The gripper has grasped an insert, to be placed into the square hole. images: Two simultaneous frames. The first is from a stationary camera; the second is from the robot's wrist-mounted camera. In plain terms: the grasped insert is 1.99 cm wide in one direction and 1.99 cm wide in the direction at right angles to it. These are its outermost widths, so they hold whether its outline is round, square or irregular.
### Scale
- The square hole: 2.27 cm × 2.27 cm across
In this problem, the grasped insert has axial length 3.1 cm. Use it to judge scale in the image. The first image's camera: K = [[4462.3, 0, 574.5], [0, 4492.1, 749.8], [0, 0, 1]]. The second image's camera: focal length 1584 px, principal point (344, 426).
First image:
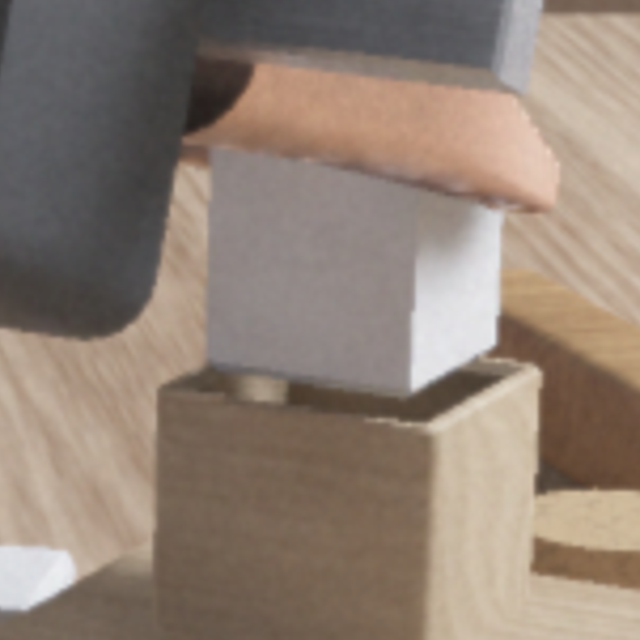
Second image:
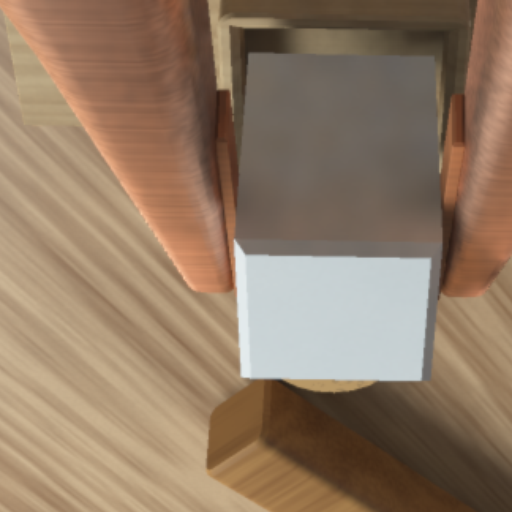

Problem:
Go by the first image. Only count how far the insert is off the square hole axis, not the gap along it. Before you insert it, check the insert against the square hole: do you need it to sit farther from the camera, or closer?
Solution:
Farther
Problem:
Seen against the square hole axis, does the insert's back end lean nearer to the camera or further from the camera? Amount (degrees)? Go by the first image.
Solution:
0 degrees
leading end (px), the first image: (351, 363)
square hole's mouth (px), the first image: (351, 376)
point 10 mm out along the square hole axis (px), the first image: (355, 267)
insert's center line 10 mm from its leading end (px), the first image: (355, 254)
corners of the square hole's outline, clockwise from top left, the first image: (183, 386), (288, 334), (514, 366), (418, 421)
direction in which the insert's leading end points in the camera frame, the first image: [-0.05, 0.95, 0.32]
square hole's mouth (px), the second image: (342, 117)
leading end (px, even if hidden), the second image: (340, 121)
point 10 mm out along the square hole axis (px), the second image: (341, 177)
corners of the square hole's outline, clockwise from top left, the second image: (238, 32), (449, 36), (436, 195), (245, 191)
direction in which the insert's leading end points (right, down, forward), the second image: [0.01, -0.77, 0.64]
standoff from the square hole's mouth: 1.3 mm
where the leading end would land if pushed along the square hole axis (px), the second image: (340, 113)
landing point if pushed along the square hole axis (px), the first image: (351, 378)
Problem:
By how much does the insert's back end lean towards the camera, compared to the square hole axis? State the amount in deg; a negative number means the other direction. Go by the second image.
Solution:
0
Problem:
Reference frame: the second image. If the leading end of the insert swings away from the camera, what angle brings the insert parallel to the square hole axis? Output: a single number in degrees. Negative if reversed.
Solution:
0
